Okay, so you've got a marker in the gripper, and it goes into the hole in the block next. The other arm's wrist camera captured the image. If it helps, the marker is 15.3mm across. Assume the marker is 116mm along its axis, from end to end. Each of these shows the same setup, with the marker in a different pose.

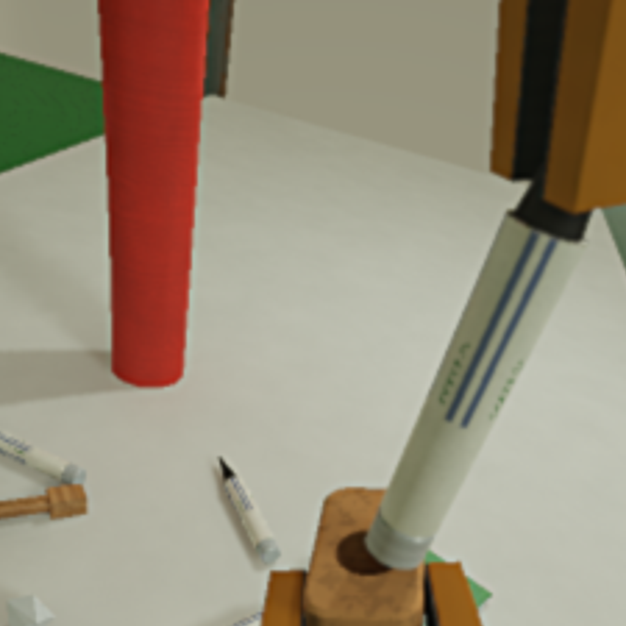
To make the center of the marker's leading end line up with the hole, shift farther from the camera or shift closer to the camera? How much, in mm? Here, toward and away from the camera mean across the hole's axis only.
farther, 2.2 mm

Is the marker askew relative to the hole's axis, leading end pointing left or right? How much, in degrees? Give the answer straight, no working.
left, 20°
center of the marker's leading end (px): x=393, y=549

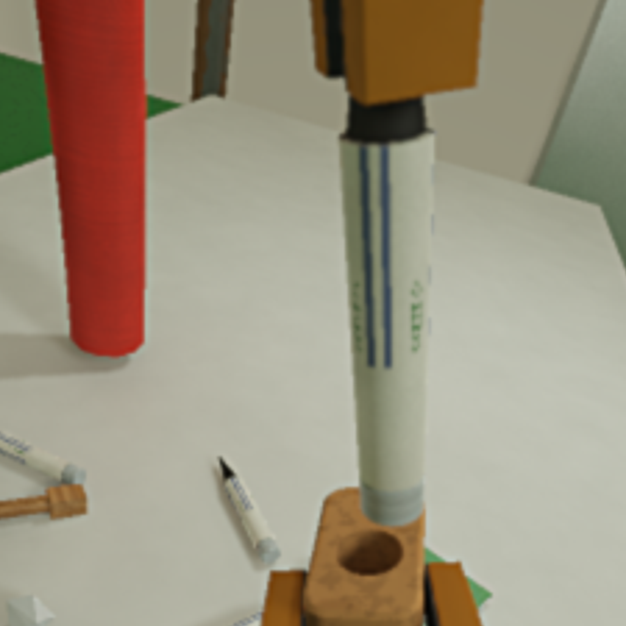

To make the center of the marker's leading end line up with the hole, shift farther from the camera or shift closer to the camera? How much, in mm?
0.0 mm

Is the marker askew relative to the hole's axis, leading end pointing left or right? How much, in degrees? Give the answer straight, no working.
0°
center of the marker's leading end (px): x=392, y=507

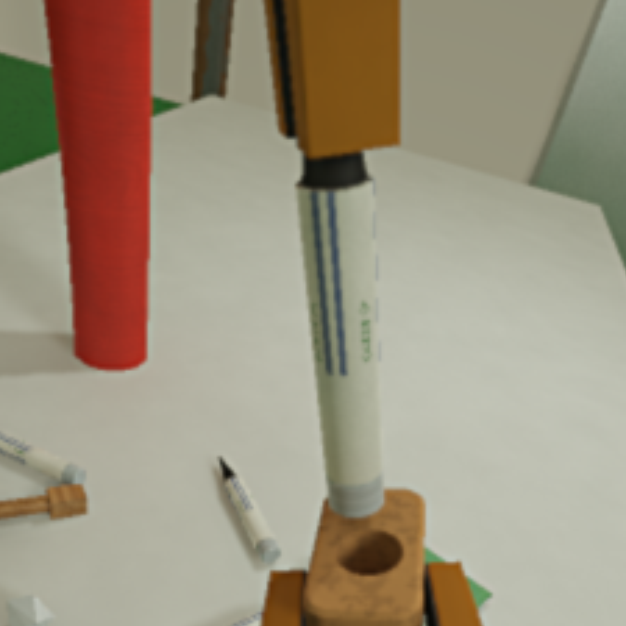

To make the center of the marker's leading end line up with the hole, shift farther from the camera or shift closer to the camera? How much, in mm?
closer, 16.7 mm

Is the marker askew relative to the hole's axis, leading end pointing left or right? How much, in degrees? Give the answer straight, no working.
0°
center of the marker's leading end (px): x=356, y=502

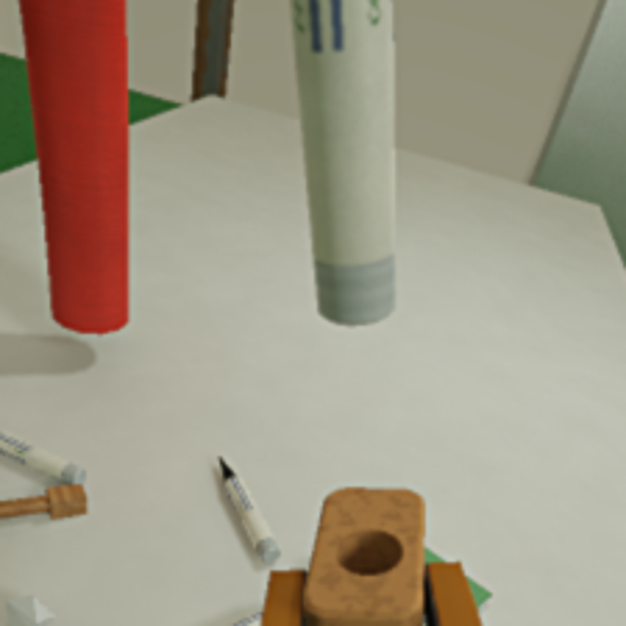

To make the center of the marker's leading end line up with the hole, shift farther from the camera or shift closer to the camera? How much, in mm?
0.0 mm

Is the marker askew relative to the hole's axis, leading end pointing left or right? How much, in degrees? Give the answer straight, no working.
0°
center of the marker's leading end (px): x=356, y=311

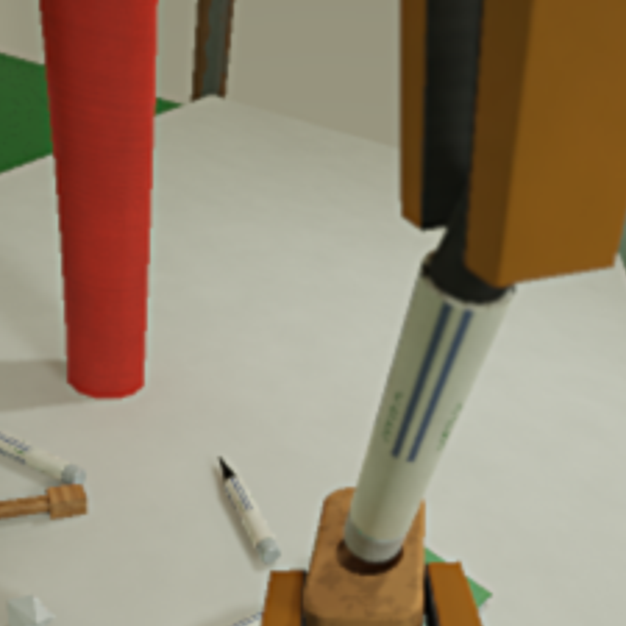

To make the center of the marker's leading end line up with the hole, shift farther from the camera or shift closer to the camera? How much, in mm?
closer, 2.7 mm

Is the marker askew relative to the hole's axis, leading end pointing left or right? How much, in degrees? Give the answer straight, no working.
left, 12°
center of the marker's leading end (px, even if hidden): x=372, y=536

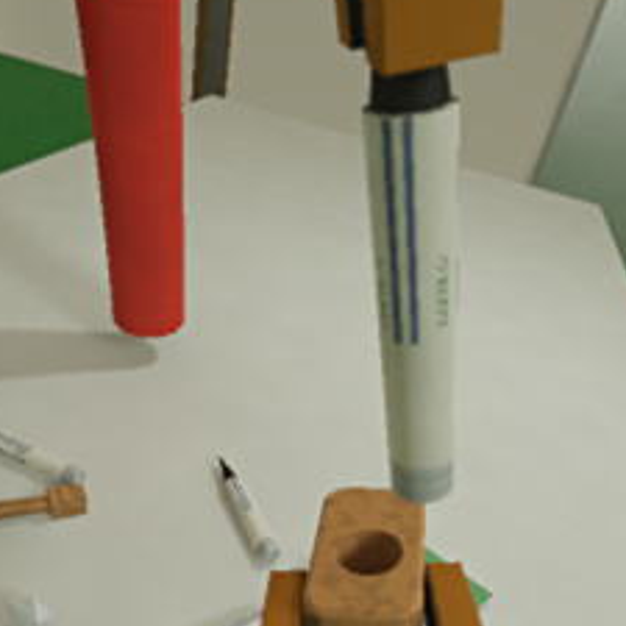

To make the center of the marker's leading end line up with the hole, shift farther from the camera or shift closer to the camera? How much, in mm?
closer, 3.8 mm

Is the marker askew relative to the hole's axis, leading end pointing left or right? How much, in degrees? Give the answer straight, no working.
right, 2°
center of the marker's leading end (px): x=422, y=485

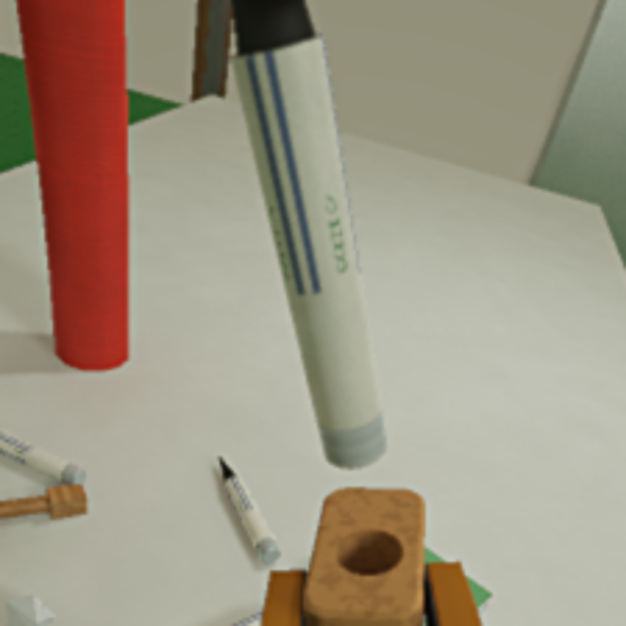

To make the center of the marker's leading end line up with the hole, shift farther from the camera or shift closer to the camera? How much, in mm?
closer, 6.2 mm

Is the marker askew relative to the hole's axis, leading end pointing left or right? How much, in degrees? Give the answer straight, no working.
right, 6°
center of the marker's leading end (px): x=356, y=452

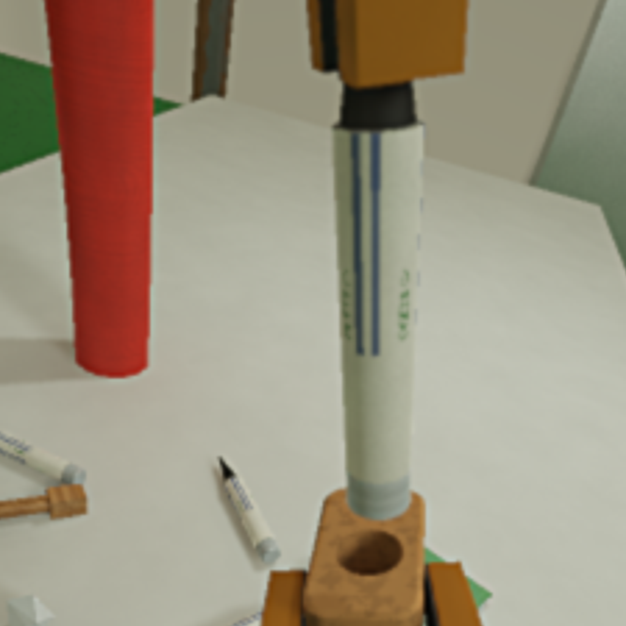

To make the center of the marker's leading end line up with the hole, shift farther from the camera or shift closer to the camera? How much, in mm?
closer, 1.6 mm

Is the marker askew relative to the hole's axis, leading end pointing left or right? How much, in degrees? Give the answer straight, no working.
left, 2°
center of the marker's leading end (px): x=378, y=503
